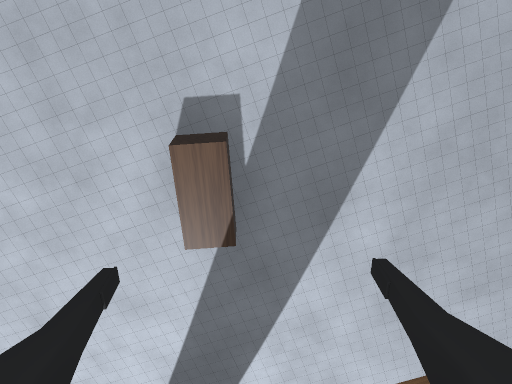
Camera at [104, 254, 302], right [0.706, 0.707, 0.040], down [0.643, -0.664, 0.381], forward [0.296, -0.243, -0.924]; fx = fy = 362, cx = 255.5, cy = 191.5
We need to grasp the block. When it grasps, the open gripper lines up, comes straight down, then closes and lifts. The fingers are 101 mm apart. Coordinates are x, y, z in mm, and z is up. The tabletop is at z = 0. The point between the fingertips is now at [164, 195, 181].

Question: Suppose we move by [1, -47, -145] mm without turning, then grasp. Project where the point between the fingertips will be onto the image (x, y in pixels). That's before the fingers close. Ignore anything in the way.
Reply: [202, 201]

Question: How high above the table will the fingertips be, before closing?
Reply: 36 mm

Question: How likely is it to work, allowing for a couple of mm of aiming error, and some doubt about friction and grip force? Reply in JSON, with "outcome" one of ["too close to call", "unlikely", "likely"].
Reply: {"outcome": "unlikely"}

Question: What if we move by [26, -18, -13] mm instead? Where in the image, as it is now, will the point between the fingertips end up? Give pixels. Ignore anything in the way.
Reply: [258, 308]

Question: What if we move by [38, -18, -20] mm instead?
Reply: [276, 312]

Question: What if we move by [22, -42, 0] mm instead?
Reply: [215, 355]

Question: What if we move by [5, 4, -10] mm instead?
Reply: [260, 257]

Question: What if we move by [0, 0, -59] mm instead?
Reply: [244, 207]

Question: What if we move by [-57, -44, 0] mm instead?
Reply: [60, 254]

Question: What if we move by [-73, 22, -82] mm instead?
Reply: [175, 76]

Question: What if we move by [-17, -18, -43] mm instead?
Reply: [196, 223]
